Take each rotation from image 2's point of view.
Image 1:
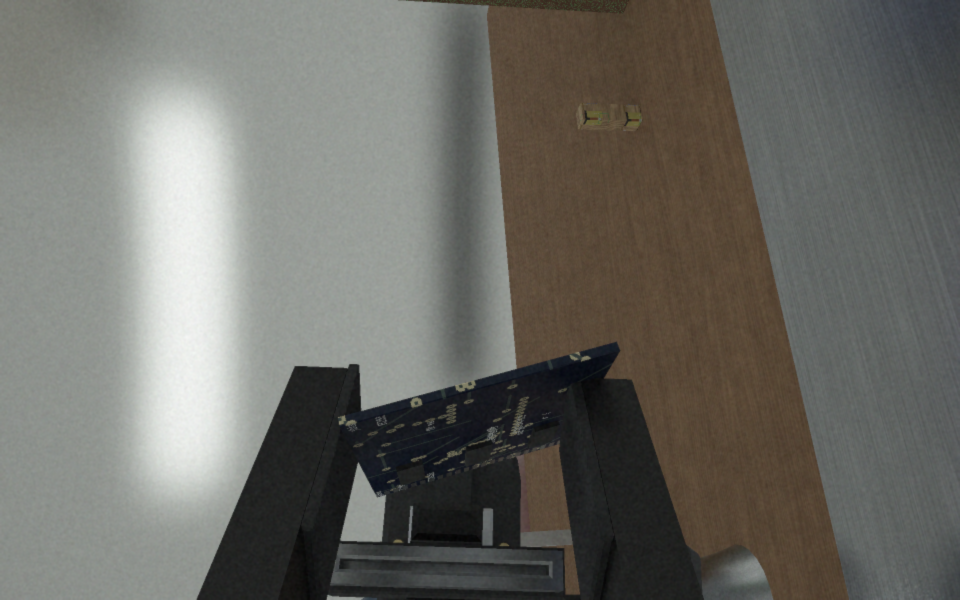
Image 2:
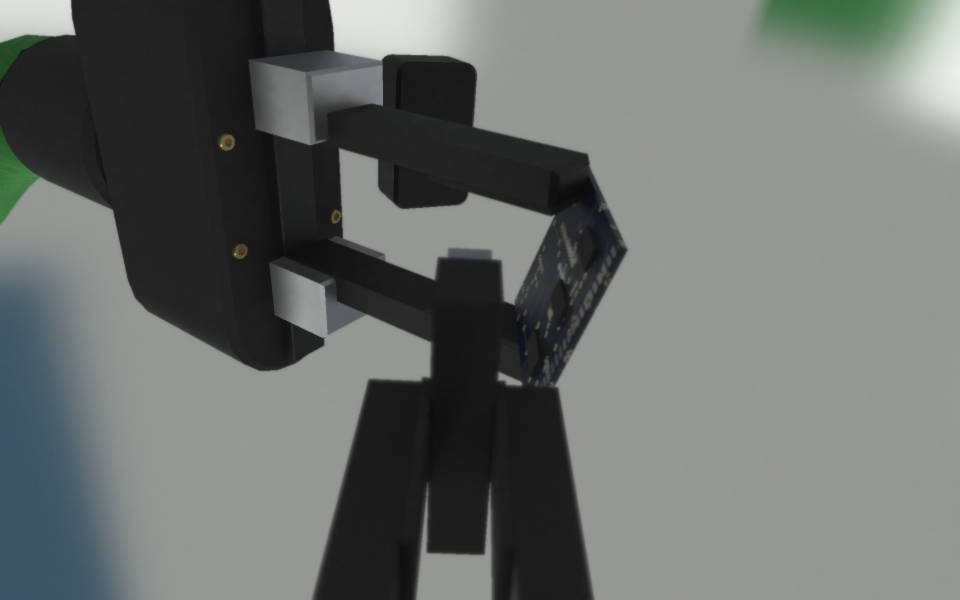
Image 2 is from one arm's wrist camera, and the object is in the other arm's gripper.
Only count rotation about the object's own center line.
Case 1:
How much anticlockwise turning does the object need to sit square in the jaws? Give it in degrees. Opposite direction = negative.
+18.4
